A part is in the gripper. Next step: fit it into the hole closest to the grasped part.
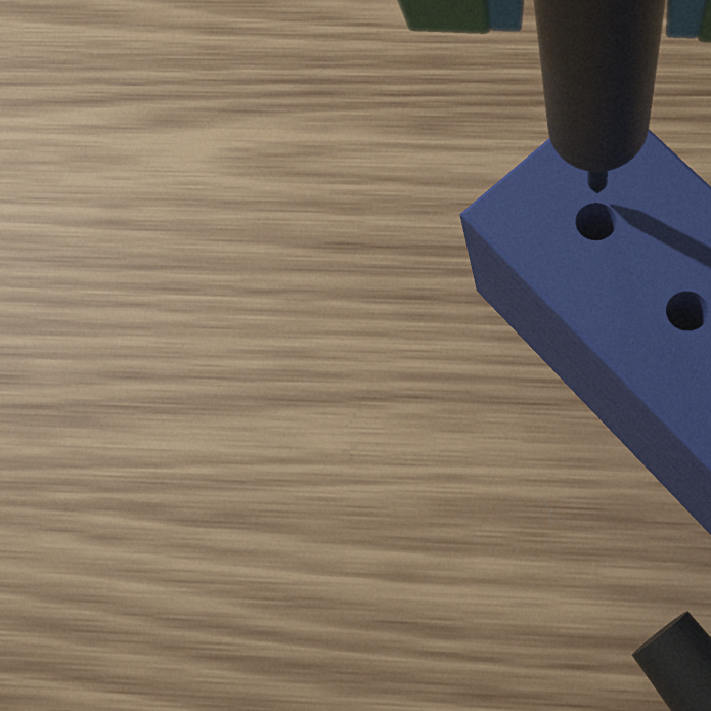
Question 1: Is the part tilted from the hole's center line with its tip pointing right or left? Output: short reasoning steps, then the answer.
Tip at [597, 192]
30 mm back along its center line: [598, 89]
If it were straight, that would be at [609, 64]
The difference has a component of 9.0 px left
At about 9.81 px/mm, that's 9.0 / 9.81 = 0.9 mm
Its top leans asin(0.9 / 30) = 2° that way, so its tip points right
Answer: Right
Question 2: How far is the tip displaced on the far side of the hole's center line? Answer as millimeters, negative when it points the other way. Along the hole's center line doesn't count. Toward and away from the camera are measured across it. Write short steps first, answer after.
Tip at [597, 192], hole at [595, 221]
Gap along the axis ≈ 2.0 mm
Pushed straight in, it lands at [596, 199]
Its miss has a component of 22.6 px away from the camera
Scale that way ≈ 6.92 px/mm
Offset = 22.6 / 6.92 = 3.3 mm
Answer: 3.3
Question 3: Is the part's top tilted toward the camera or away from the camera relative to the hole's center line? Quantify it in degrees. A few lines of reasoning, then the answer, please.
If it were straight, the part would be seen about 25° from end-on
It's seen about 20° from end-on
Its top leans 25 - 20 = 5° toward the camera, so its tip points away from the camera
Answer: 5 deg toward
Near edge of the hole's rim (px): [594, 240]
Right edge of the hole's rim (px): [616, 223]
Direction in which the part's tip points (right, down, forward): [0.10, 0.17, 0.98]
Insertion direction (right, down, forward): [0.06, 0.26, 0.96]
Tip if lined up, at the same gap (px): [596, 215]
